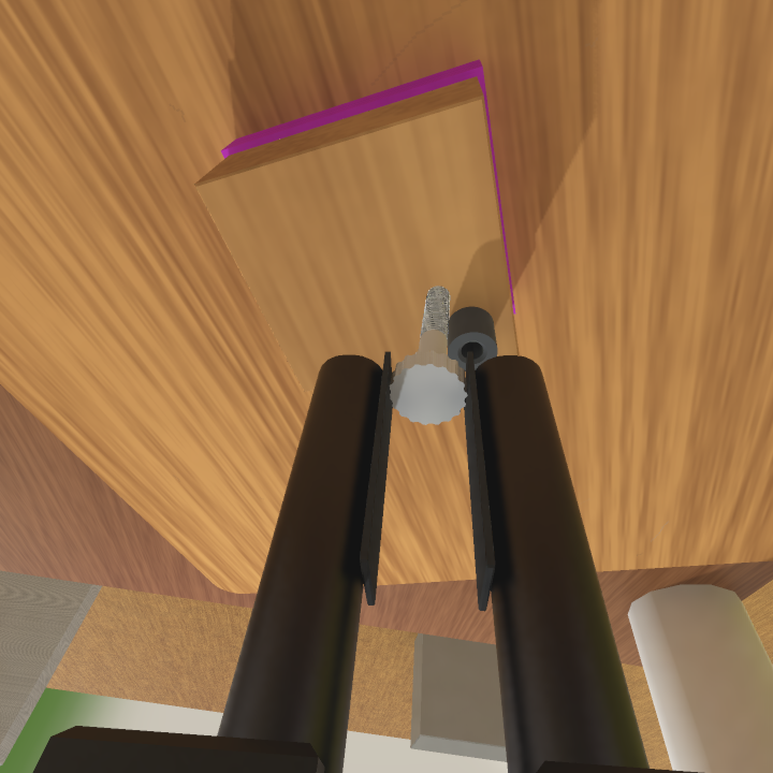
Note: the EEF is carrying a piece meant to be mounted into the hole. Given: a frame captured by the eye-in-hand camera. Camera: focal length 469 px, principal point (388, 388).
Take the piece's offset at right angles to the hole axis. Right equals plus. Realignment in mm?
7.1 mm
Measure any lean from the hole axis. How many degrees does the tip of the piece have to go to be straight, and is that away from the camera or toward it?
3°, toward the camera
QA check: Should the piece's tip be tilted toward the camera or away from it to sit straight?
The tip should be tilted 3° toward the camera.
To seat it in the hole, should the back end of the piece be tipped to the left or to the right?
right
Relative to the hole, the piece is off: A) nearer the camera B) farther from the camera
A
